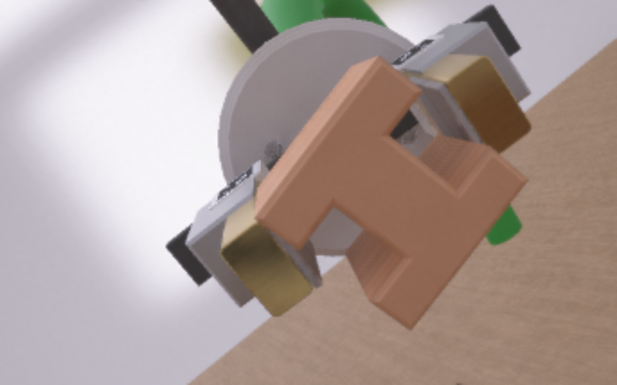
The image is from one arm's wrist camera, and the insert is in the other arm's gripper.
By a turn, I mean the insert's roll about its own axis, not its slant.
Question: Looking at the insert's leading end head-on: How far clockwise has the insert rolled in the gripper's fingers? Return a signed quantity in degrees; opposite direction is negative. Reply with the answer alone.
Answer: -16
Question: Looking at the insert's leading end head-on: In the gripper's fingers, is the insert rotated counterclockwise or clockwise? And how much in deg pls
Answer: 16° counterclockwise
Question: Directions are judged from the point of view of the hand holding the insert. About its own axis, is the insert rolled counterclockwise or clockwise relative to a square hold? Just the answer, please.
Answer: Clockwise
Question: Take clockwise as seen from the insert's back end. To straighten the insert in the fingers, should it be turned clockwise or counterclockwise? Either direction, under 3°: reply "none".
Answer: Counterclockwise
